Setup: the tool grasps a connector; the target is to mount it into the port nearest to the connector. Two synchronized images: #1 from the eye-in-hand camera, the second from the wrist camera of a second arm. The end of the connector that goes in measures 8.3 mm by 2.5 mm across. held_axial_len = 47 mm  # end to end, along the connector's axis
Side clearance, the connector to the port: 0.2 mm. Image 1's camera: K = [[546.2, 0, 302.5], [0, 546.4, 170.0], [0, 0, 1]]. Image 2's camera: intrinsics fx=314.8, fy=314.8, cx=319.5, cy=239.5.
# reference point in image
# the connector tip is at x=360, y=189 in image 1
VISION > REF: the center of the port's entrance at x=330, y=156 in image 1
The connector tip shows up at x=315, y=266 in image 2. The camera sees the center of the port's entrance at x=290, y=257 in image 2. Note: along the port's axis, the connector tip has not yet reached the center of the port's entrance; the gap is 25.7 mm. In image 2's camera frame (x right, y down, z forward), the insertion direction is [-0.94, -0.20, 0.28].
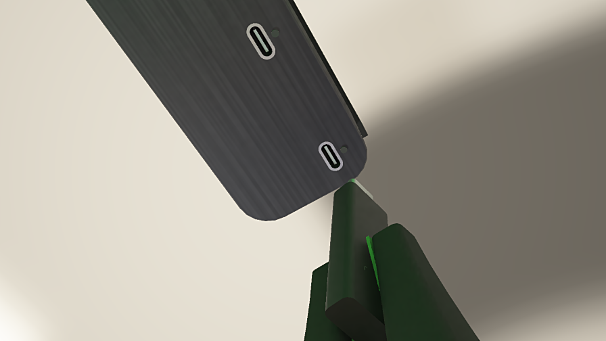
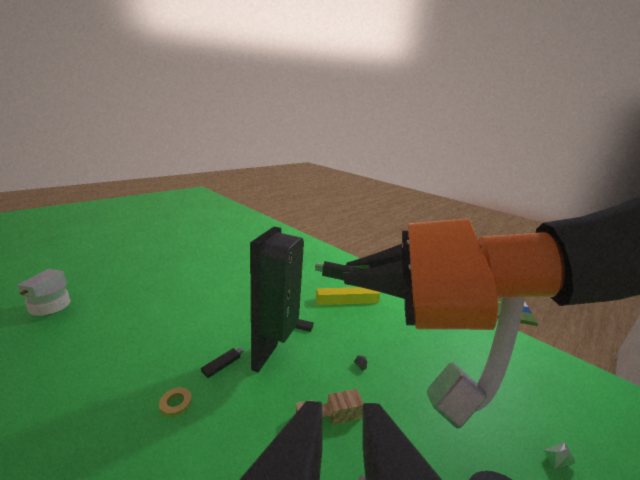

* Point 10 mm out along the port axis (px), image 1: x=335, y=171
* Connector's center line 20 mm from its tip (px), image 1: x=360, y=236
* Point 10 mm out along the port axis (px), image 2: x=300, y=260
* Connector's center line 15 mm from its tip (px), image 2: x=332, y=270
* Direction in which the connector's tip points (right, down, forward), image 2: [-0.98, -0.20, 0.10]
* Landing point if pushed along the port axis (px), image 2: x=288, y=260
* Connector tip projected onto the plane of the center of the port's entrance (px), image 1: x=344, y=147
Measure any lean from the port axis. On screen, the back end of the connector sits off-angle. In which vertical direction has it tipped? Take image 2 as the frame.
Up
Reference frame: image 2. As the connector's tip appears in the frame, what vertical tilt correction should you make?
Tip tilted up
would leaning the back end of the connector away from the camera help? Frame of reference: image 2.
no
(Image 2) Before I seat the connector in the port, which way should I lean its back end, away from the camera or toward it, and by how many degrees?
Toward the camera, by 10 degrees.
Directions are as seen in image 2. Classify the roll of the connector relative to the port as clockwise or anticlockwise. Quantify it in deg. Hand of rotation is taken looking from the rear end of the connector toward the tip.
15 degrees anticlockwise
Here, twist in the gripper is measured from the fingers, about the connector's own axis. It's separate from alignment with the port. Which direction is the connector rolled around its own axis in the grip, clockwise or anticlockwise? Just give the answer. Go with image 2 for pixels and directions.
Anticlockwise
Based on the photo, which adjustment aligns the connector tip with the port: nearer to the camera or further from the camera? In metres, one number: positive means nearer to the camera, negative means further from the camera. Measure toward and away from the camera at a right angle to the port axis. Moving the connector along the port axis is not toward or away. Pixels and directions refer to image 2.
-0.0040
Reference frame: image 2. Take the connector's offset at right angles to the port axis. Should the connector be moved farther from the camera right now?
Yes
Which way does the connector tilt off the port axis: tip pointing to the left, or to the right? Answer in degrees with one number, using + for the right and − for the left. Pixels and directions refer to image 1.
10
